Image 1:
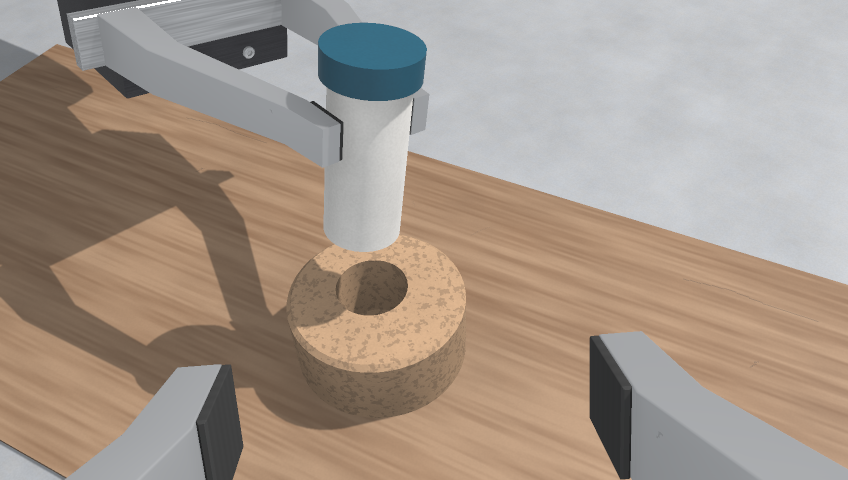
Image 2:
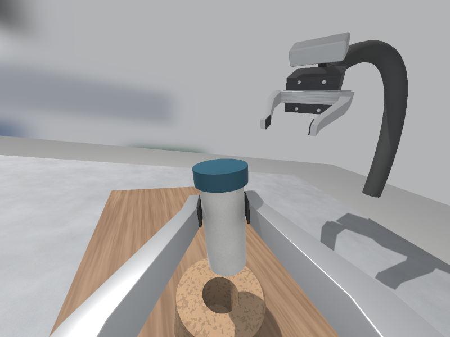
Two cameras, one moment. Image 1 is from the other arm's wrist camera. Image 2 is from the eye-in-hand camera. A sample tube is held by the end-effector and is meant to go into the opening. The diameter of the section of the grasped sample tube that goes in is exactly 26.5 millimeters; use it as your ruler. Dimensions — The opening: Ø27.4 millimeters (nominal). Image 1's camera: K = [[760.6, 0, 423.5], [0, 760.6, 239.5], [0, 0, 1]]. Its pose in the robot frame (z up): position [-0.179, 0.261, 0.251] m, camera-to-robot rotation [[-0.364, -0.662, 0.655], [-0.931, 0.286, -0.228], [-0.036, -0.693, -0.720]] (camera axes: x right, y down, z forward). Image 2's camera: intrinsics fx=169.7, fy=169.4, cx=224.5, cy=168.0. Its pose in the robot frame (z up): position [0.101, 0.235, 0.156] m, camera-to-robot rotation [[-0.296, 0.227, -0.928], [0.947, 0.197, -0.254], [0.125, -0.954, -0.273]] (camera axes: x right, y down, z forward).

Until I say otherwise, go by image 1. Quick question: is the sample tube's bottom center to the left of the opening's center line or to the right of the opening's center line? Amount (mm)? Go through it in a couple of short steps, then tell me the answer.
Bottom at (361, 229), opening at (371, 286)
Gap along the axis ≈ 31.2 mm
Pushed straight in, it lands at (369, 287)
Its miss has a component of 2.3 px to the left
Scale that way ≈ 2.65 px/mm
Offset = 2.3 / 2.65 = 0.9 mm
So: 0.9 mm left
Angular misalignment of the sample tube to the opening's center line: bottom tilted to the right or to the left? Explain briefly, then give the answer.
Bottom at (361, 229)
50 mm back along its center line: (369, 102)
If it were straight, that would be at (345, 113)
The difference has a component of 25.0 px to the right
At about 3.29 px/mm, that's 25.0 / 3.29 = 7.6 mm
Its rear end leans asin(7.6 / 50) = 9° that way, so its bottom points to the left
So: left
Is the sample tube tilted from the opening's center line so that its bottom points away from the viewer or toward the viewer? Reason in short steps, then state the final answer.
If it were straight, the sample tube would be seen about 45° from end-on
It's seen about 52° from end-on
Its rear end leans 52 - 45 = 7° away from the viewer, so its bottom points toward the viewer
So: toward
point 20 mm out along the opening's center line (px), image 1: (367, 250)
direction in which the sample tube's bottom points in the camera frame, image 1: [-0.10, 0.78, 0.62]
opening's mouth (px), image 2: (220, 293)
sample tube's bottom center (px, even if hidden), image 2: (227, 260)
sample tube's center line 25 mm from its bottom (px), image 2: (224, 229)
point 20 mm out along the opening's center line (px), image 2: (224, 272)
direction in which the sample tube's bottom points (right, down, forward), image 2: [0.06, 0.95, 0.29]
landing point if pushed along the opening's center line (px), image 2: (221, 293)
